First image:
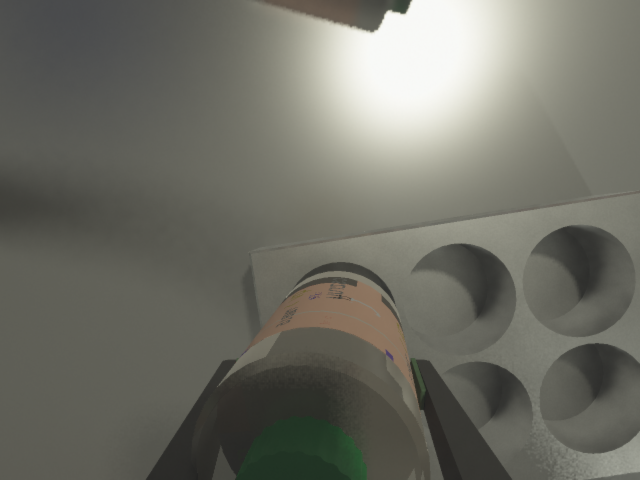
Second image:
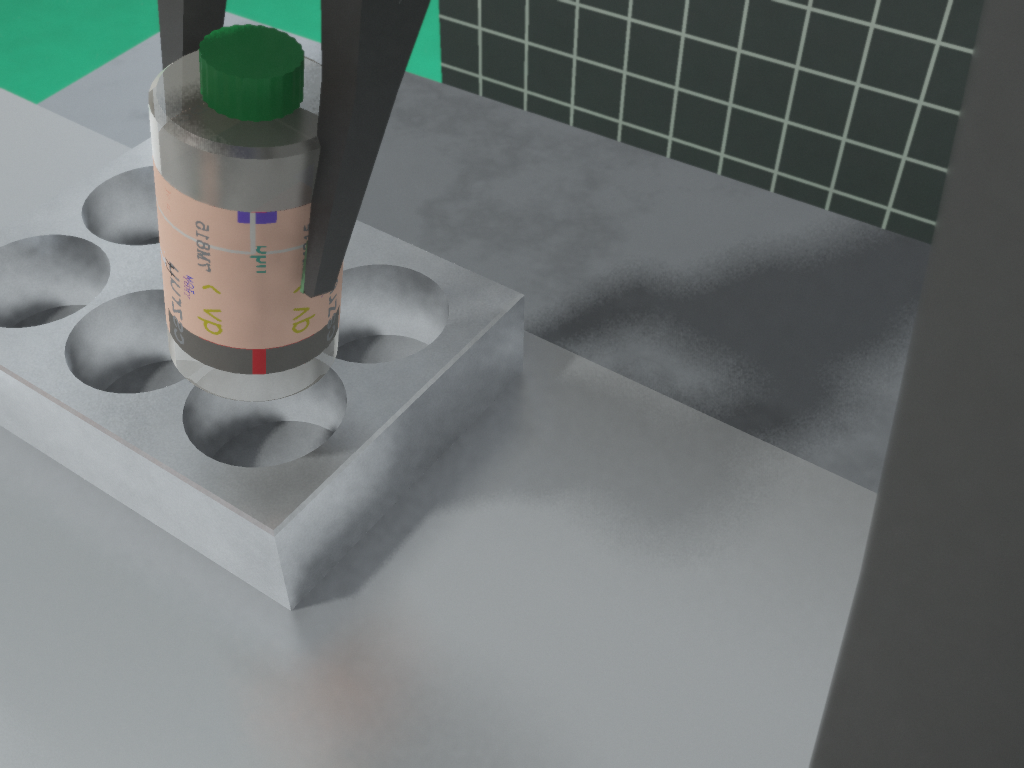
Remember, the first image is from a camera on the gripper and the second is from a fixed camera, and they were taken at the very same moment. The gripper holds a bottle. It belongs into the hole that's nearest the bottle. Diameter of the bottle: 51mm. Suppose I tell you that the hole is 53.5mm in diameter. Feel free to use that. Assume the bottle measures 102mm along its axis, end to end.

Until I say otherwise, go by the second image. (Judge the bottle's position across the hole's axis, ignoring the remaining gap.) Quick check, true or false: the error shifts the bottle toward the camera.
True

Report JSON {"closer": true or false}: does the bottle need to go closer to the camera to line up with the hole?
{"closer": false}

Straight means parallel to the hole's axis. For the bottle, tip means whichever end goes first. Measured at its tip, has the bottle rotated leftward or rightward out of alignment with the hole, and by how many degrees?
Leftward, 8°

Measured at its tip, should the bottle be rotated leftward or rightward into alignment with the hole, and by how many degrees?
Rightward, 8°

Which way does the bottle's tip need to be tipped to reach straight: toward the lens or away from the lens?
Toward the lens, by 3°.

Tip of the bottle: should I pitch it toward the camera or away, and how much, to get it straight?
Toward, 3°

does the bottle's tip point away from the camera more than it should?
yes
